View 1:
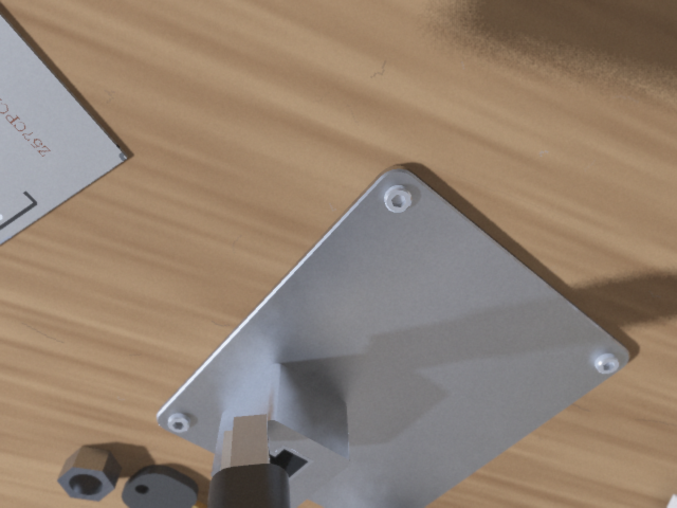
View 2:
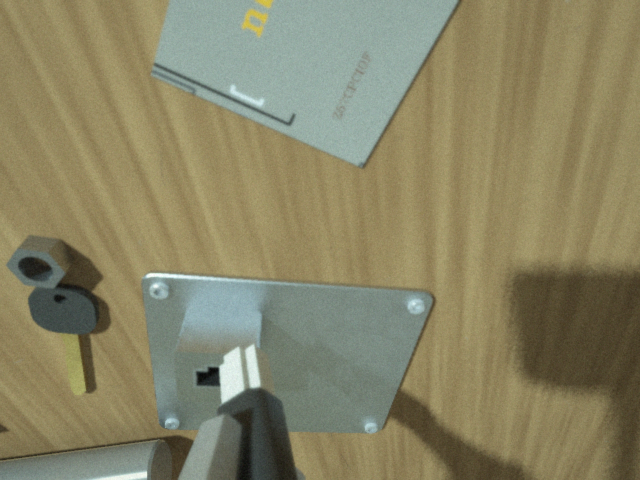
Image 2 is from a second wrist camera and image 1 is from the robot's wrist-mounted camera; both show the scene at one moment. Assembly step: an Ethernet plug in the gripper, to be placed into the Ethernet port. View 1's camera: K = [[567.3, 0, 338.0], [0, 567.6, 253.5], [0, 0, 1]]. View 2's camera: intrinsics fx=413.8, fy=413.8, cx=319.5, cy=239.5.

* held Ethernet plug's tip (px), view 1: [252, 437]
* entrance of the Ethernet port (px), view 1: [280, 468]
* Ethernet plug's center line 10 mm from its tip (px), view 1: [251, 472]
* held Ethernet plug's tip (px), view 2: [244, 360]
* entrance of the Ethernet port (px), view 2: [216, 379]
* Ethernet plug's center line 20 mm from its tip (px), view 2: [252, 425]
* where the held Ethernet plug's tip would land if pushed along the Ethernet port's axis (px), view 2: [245, 351]
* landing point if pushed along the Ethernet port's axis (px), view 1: [253, 425]

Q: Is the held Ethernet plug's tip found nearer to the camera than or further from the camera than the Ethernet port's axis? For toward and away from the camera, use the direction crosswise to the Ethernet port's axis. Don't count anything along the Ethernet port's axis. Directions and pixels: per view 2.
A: nearer

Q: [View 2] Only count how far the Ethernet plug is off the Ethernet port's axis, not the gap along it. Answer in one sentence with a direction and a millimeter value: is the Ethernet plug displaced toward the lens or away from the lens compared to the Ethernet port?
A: It is displaced 13.4 mm toward the lens.

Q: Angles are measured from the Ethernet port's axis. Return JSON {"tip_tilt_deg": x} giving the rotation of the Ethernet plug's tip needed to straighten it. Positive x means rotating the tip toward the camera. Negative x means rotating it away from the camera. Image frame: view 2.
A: {"tip_tilt_deg": 3}

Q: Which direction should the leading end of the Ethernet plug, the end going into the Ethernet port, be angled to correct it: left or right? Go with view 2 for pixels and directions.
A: right

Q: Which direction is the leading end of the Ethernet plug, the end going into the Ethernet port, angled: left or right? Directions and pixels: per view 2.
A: left

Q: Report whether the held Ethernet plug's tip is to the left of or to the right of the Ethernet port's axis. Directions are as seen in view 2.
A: right

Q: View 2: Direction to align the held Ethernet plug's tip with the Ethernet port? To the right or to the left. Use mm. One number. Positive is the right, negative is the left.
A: -6.9

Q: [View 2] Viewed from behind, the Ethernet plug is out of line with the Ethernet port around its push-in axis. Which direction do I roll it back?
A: Clockwise
